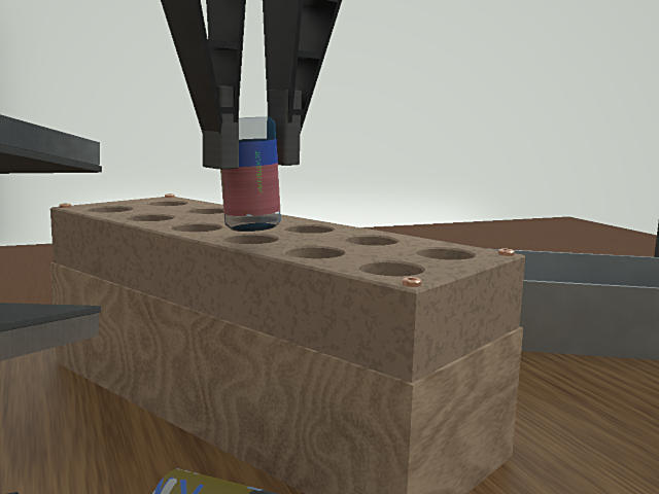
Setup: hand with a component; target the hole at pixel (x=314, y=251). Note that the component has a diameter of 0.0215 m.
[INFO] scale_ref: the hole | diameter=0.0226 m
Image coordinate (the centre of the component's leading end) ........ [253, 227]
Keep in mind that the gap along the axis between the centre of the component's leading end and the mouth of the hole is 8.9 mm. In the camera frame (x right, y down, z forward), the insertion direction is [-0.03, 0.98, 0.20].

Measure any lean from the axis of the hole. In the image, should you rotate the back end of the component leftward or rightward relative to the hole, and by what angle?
Rightward, 4°
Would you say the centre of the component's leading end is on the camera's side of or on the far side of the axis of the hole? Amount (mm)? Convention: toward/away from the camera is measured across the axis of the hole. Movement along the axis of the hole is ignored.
Far side, 2 mm
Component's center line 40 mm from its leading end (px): [245, 121]
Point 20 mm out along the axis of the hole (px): [315, 200]
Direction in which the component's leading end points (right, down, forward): [0.05, 0.98, 0.22]
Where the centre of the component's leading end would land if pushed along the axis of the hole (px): [253, 249]
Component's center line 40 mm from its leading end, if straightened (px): [253, 121]
